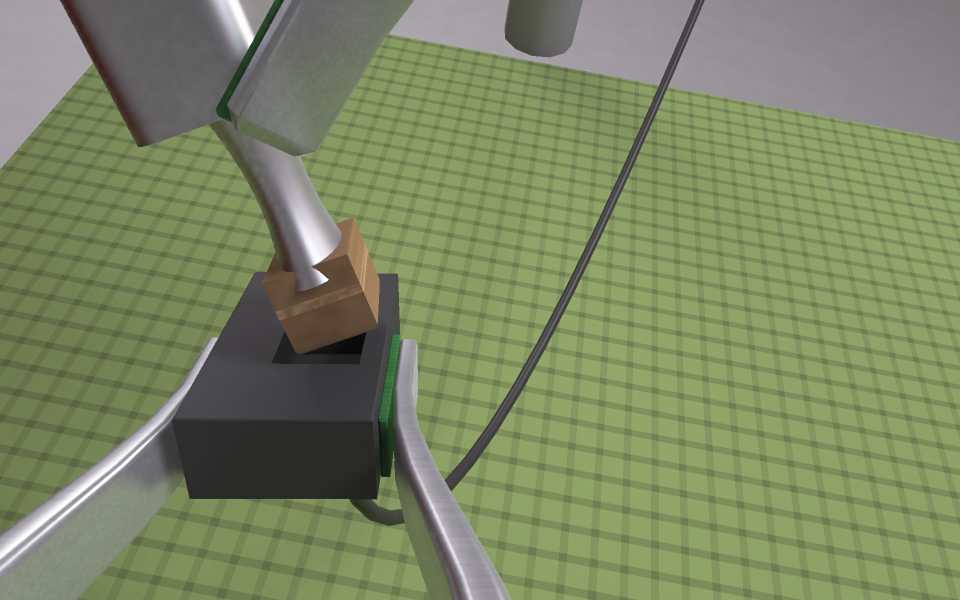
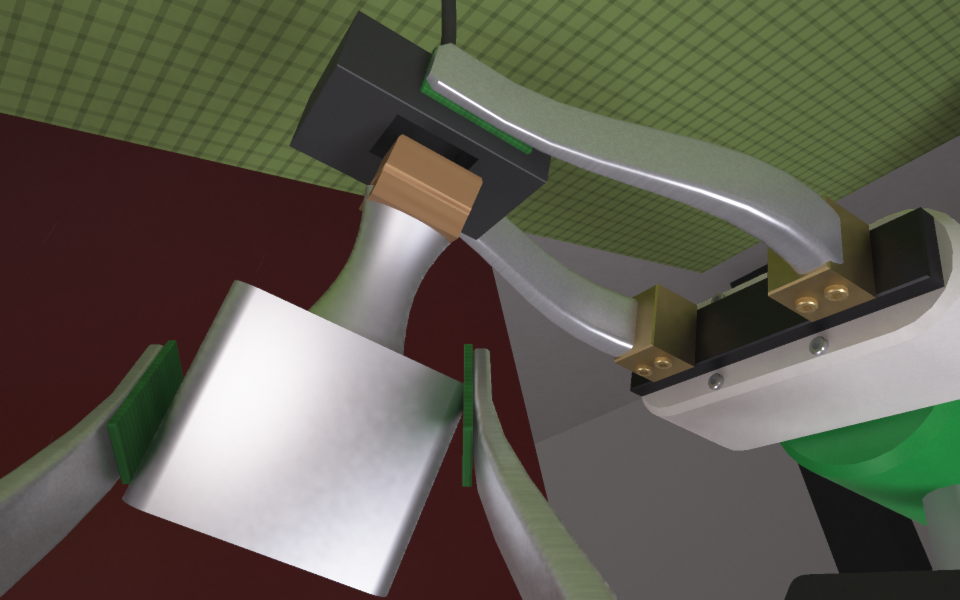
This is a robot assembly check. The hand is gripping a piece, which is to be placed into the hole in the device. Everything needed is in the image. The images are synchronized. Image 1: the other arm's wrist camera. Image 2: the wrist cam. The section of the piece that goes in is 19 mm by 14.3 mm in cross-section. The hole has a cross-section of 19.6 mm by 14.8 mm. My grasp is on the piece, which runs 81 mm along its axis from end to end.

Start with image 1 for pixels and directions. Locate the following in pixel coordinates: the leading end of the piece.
(342, 317)
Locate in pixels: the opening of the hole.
(324, 333)
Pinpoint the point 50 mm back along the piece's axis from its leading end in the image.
(211, 30)
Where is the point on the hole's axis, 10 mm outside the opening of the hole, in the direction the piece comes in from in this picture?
(320, 284)
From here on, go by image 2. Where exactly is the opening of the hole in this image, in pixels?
(423, 155)
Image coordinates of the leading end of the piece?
(433, 165)
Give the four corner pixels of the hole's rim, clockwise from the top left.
(397, 114), (478, 159), (445, 192), (368, 151)
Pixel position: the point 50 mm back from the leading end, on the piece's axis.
(331, 386)
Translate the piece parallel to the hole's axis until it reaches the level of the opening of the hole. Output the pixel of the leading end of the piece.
(437, 150)
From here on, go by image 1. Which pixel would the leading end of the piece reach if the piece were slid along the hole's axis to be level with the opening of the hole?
(344, 338)
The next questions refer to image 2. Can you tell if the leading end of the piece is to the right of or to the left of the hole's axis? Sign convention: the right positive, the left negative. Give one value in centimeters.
0.27
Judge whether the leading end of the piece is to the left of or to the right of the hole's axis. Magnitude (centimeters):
right, 0.27 cm
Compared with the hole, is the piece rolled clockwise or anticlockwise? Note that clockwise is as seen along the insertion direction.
anticlockwise
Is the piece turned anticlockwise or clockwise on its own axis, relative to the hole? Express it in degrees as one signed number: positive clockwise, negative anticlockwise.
-6
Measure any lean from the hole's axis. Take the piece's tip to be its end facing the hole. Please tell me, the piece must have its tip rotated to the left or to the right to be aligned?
To the left.
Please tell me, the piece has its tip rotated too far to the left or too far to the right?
Too far to the right.
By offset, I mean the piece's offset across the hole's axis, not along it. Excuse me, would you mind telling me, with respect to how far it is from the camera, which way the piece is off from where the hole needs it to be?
Too near the camera
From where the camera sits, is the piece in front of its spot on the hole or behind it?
in front
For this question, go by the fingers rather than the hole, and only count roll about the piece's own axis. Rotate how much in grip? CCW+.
+20°
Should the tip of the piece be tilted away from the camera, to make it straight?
Yes
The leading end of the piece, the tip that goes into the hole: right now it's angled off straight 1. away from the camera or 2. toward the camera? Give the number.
2
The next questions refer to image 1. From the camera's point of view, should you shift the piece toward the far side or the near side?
The far side
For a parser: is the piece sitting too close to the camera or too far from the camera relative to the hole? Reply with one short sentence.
It is too close to the camera.
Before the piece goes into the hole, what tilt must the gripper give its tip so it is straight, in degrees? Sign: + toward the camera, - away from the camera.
-7°
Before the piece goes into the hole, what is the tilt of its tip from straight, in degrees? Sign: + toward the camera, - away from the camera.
+7°
